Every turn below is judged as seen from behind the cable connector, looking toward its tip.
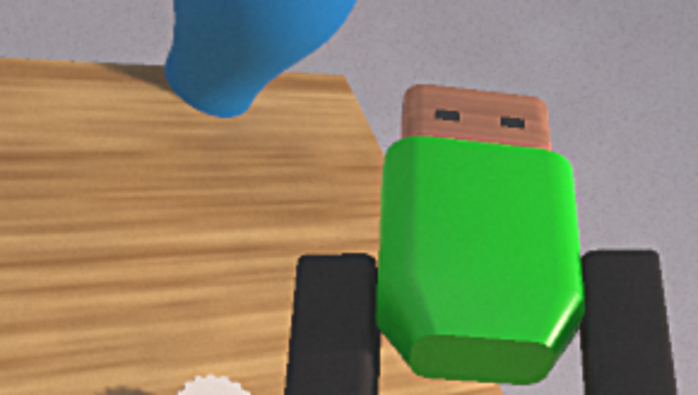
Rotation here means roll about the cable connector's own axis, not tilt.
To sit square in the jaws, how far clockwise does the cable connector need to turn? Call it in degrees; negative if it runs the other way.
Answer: -9.5
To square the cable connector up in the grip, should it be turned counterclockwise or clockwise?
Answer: counterclockwise
